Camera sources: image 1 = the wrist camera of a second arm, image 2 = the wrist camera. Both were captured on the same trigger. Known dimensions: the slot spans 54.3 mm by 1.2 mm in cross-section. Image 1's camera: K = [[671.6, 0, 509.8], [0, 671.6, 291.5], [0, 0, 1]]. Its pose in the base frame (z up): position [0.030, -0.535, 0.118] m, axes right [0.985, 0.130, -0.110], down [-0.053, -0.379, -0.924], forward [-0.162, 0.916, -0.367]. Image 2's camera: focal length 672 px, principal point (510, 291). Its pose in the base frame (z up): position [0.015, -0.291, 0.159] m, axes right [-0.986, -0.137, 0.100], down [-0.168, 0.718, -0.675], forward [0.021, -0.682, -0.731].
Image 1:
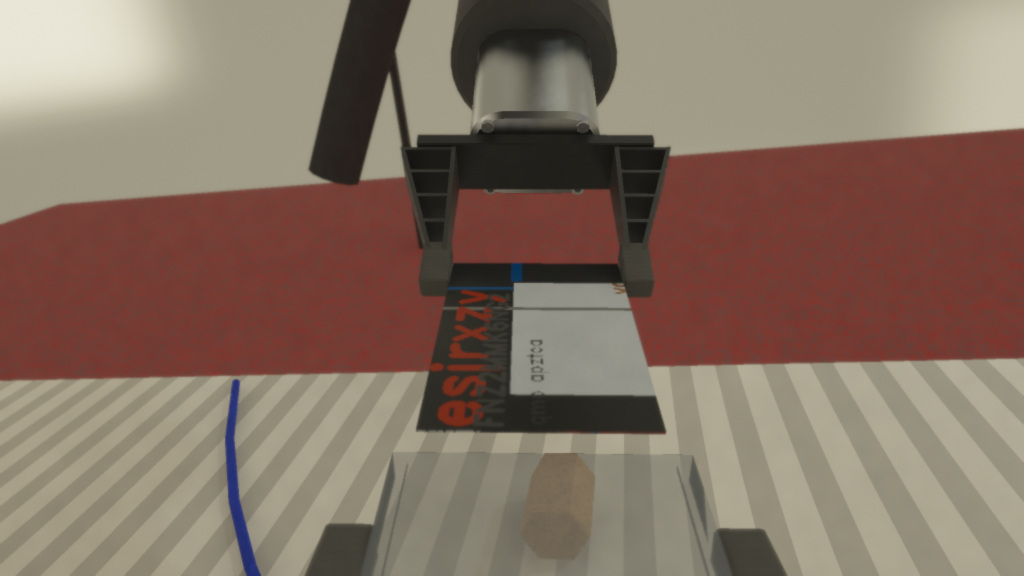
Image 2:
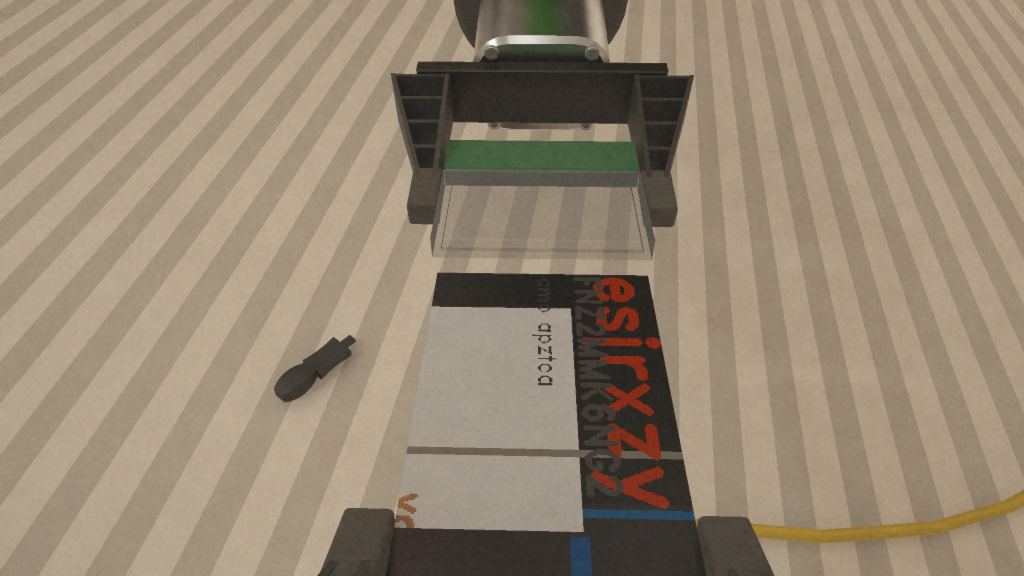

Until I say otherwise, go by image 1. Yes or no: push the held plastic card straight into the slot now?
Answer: Yes. It's lined up and straight, so guide it straight in.

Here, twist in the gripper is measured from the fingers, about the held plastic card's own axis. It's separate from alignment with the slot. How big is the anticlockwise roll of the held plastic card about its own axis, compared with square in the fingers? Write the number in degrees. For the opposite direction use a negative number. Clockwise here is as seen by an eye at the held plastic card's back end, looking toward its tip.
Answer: 0

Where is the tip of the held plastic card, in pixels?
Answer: (540, 432)

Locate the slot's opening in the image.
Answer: (541, 464)

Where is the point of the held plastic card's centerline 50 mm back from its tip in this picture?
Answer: (537, 318)

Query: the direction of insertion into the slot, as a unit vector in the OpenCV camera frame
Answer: [-0.02, 0.46, -0.89]

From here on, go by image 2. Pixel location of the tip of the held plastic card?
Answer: (542, 274)

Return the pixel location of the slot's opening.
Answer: (541, 250)

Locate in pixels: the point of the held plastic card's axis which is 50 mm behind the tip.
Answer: (544, 434)

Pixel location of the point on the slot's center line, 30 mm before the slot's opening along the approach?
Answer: (542, 329)

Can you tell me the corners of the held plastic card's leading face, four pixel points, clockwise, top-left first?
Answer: (442, 272), (642, 274), (642, 277), (443, 274)

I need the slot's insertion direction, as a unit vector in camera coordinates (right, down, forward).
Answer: [0.03, -0.66, 0.75]

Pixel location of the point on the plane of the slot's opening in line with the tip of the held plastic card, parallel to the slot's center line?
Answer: (541, 250)

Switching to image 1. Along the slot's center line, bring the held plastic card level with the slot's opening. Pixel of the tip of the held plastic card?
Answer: (541, 464)

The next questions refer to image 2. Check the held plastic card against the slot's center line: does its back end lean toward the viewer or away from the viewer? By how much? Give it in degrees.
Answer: 0°
